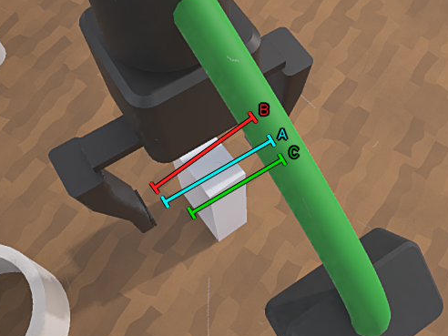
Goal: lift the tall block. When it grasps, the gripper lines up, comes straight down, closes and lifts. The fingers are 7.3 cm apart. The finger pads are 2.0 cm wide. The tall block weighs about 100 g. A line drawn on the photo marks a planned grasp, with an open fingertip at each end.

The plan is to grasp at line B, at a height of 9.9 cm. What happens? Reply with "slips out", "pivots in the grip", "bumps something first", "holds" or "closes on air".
closes on air
